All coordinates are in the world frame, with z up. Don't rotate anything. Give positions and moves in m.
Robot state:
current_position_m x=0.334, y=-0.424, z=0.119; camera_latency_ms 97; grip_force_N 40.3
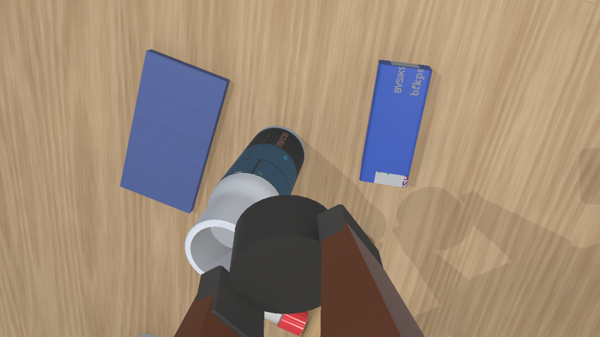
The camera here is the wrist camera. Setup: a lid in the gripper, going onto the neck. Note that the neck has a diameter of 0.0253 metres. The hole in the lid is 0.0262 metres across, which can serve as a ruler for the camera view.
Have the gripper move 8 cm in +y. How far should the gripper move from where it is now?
x=0.000, y=0.080, z=0.000
